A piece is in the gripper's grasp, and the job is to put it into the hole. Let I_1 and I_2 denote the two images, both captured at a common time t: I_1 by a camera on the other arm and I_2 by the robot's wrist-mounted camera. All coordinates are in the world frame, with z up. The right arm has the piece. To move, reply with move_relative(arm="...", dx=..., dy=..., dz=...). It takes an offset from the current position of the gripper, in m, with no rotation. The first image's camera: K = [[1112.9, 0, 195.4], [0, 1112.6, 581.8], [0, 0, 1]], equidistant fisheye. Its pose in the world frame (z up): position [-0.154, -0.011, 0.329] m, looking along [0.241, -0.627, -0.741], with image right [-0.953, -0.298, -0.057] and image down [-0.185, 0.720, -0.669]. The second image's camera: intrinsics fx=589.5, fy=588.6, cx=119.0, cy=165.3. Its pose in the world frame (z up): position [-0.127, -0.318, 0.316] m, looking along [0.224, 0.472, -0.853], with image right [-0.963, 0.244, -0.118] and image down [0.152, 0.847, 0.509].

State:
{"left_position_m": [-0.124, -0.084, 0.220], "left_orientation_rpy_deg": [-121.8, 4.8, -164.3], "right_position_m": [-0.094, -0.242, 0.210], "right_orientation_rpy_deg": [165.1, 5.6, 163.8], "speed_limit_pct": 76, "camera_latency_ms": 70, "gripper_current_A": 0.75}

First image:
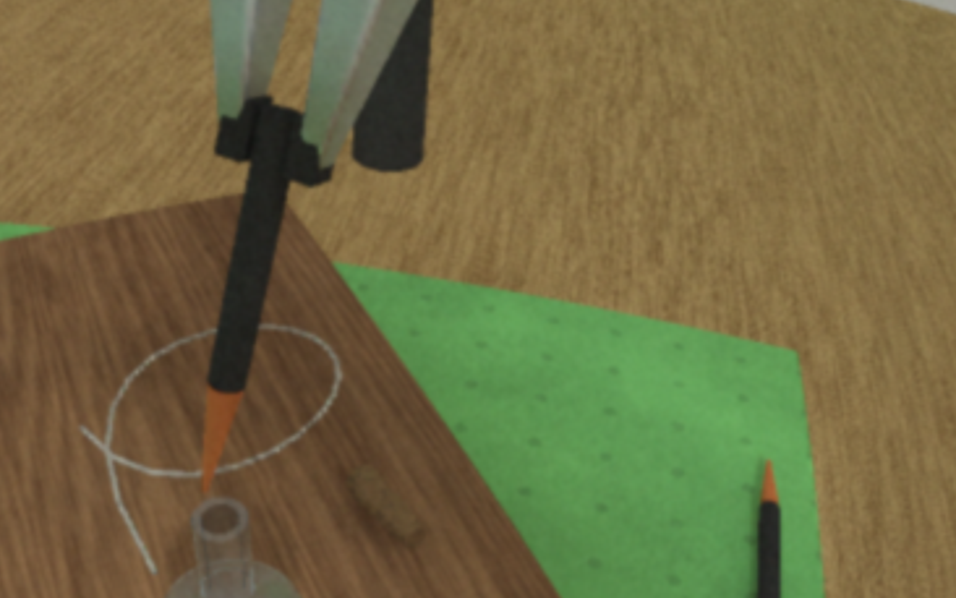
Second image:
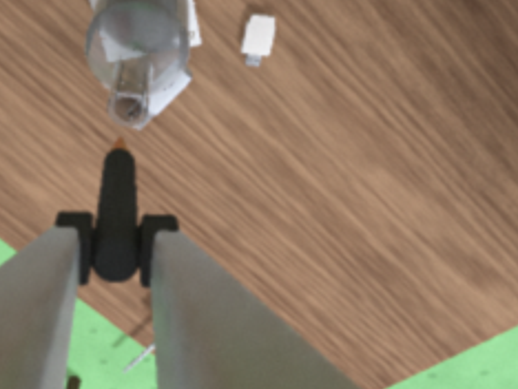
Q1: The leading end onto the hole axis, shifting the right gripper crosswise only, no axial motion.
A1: move_relative(arm="right", dx=-0.002, dy=-0.003, dz=0.000)
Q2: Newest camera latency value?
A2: 70 ms
